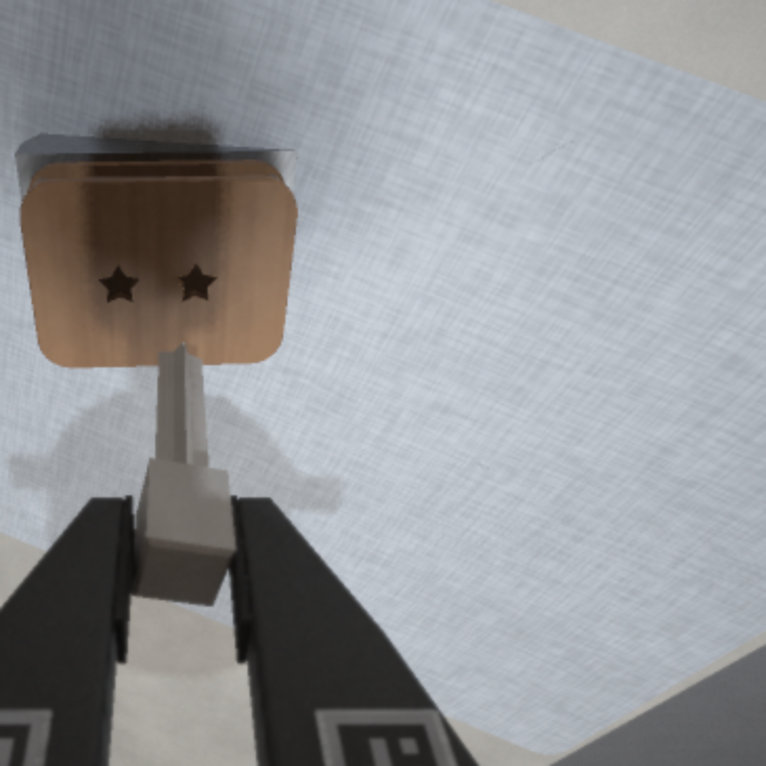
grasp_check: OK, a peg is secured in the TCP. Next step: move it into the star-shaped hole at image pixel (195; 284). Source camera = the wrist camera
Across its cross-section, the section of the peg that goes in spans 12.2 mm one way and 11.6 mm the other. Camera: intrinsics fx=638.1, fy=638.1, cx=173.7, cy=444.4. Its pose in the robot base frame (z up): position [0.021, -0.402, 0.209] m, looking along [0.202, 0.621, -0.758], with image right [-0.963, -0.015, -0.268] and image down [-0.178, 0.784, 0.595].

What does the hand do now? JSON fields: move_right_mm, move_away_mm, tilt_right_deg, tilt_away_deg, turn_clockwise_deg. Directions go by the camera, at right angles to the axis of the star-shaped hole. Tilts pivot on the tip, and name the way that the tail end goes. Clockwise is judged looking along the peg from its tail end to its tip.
{"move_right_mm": 7.9, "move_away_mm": -8.0, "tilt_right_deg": 3, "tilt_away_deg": 0, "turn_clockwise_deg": -12}
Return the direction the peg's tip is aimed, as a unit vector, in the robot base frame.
[0.27, 0.00, -0.96]
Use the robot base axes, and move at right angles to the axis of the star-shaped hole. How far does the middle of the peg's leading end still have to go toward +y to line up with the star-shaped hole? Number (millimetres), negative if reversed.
-9
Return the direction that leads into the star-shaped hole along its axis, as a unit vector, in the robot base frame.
[0.31, 0.00, -0.95]
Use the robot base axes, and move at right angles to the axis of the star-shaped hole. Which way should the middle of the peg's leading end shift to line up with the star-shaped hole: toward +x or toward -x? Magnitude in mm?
6 mm -x
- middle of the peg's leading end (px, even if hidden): [178, 360]
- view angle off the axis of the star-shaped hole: 24 degrees
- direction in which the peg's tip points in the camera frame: [0.00, -0.62, 0.79]
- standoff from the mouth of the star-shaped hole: 30 mm
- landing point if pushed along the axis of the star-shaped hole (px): [173, 311]
